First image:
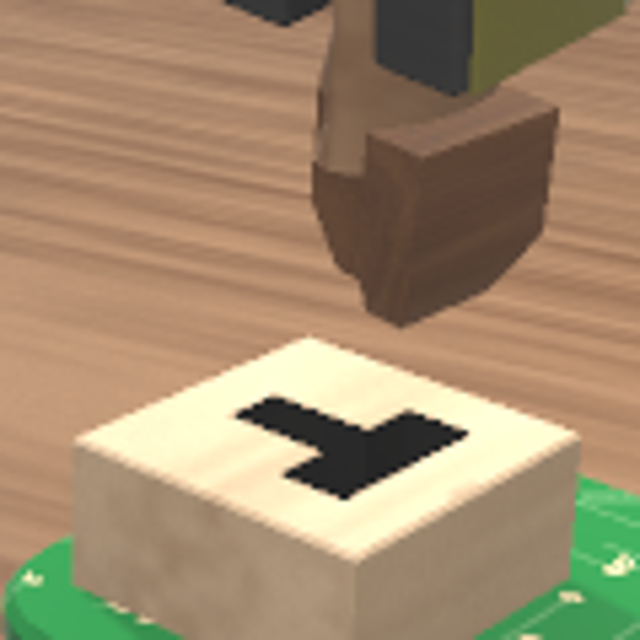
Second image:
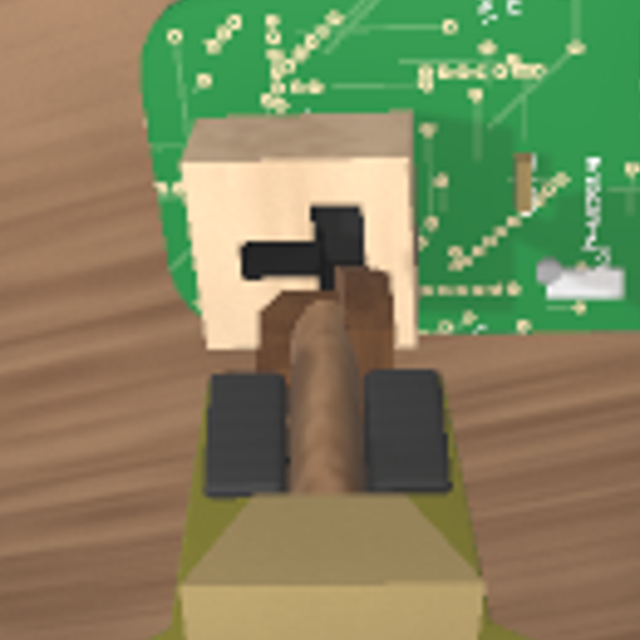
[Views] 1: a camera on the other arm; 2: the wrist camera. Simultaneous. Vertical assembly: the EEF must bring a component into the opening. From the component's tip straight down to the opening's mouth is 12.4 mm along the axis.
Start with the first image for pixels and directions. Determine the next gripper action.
Swing the component's back end 2.3° to the left and 5.3° further from the camera, pivoting on its tip. Turn it 4.2° anticlockwise, as seen from its back end. Move the component 4.5 mm to the left. Then guide it straight in.

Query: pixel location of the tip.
[396, 286]

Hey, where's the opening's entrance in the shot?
[329, 434]

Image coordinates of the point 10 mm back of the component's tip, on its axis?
[408, 161]

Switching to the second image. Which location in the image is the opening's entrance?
[302, 260]

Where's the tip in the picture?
[323, 299]

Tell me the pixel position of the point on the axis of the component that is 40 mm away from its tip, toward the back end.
[329, 560]

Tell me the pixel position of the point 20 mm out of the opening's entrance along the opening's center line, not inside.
[286, 356]

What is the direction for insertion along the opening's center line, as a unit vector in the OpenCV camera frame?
[0.07, -0.56, 0.83]

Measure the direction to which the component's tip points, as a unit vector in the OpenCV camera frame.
[-0.02, -0.60, 0.80]

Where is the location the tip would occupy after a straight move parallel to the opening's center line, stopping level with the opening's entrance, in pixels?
[331, 242]

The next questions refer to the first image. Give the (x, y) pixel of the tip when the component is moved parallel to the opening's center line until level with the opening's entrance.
[388, 439]

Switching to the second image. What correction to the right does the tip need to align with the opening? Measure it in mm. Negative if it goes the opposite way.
-3.2

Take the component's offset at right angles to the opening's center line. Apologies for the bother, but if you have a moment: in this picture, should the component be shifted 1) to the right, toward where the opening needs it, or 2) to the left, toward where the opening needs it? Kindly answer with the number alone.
2
